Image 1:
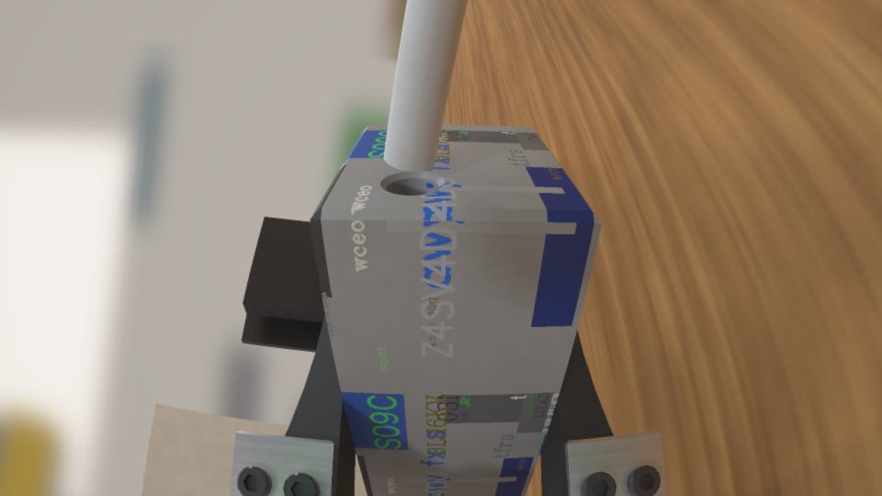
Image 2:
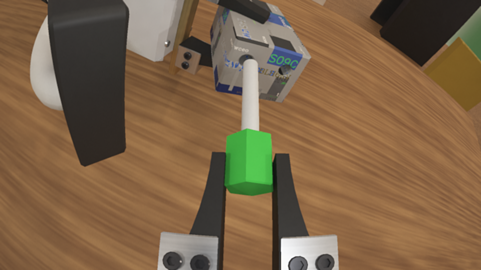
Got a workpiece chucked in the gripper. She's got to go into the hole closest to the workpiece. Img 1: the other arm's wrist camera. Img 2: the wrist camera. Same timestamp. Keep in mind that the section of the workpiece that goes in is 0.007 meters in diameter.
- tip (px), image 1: (409, 159)
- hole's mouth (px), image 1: (412, 182)
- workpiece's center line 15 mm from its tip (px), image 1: (427, 52)
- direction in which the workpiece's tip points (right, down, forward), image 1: [-0.18, 0.79, 0.59]
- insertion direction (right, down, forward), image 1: [-0.01, 0.86, 0.50]
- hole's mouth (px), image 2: (246, 61)
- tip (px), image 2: (250, 64)
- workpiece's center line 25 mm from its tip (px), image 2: (250, 104)
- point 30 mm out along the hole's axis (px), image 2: (257, 104)
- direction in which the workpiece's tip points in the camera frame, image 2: [0.03, -0.86, 0.51]
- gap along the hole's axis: 2.7 mm
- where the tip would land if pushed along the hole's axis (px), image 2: (249, 61)
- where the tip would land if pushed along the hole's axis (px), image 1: (409, 178)
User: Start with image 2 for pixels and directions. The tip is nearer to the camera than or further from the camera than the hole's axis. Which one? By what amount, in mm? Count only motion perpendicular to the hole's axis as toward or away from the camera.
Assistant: 0.5 mm further
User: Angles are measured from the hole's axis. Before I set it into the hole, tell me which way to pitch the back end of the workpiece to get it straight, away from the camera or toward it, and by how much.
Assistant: Toward the camera by 4°
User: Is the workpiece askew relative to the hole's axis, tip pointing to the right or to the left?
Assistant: right
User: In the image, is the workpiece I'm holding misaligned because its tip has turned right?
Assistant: Yes
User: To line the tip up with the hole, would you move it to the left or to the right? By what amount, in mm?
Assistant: 1.7 mm left
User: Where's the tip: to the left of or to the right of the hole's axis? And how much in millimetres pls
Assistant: 1.7 mm right
